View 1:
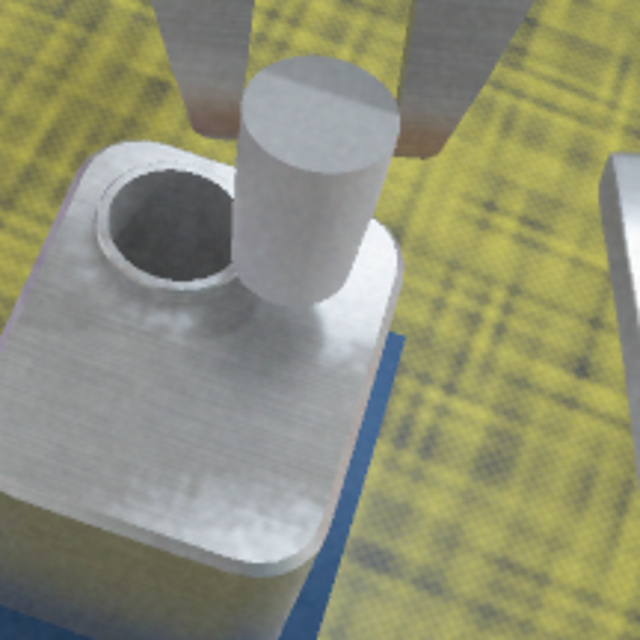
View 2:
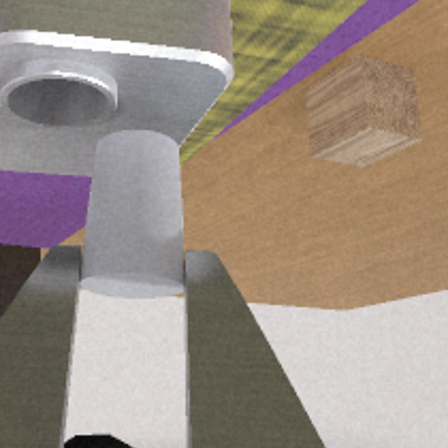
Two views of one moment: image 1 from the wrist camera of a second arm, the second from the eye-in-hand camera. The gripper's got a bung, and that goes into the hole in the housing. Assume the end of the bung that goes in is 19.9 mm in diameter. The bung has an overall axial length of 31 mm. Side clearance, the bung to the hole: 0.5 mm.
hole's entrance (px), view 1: [176, 224]
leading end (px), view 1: [291, 257]
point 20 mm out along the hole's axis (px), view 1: [195, 139]
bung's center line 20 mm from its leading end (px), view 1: [310, 165]
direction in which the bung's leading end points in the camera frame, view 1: [-0.04, 0.66, 0.75]
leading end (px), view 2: [137, 148]
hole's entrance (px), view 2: [57, 104]
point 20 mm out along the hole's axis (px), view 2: [56, 196]
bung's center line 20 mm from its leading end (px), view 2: [133, 237]
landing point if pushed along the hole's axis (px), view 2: [137, 120]
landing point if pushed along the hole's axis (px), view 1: [283, 283]
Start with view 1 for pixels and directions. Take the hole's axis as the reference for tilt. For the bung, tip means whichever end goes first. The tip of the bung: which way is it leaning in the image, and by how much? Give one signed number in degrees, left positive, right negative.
-3°
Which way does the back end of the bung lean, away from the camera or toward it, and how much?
Away from the camera, 2 degrees.
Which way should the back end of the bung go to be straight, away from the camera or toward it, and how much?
Toward the camera, 2 degrees.
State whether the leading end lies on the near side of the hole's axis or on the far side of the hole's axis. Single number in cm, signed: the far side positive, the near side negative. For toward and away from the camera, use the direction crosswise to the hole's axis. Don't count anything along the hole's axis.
-0.56
